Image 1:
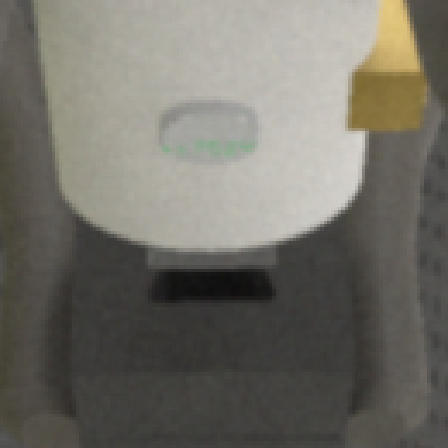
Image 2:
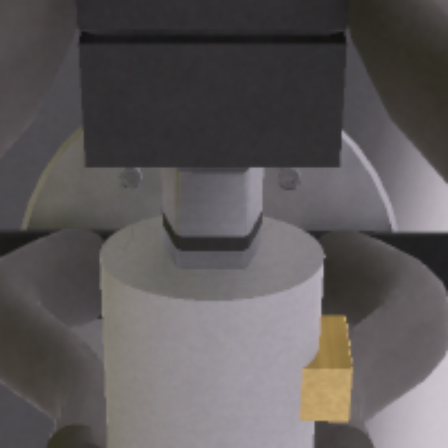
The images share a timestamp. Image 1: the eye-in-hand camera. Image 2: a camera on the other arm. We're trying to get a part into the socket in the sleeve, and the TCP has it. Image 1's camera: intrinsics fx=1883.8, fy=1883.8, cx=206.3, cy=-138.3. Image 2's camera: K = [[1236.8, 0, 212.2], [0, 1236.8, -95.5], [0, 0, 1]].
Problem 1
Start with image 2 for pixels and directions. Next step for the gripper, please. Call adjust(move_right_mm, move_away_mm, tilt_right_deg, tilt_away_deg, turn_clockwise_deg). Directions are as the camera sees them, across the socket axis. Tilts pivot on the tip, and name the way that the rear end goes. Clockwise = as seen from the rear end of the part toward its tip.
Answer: adjust(0.0, -0.2, 0, 0, 0)
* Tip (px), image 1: [211, 243]
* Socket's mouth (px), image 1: [211, 274]
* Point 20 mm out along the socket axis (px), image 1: [211, 155]
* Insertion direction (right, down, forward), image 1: [0.00, 0.63, 0.78]
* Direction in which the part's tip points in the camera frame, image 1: [0.01, 0.62, 0.78]
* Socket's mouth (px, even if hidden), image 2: [212, 111]
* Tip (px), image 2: [212, 158]
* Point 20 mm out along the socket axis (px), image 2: [212, 269]
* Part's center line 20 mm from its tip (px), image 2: [211, 310]
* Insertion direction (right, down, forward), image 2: [0.00, -0.90, -0.43]
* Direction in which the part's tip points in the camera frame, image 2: [0.01, -0.90, -0.43]
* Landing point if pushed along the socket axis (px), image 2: [212, 110]
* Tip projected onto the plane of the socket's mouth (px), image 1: [211, 276]
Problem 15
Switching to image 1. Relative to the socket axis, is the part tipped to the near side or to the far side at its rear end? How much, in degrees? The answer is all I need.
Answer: 0°
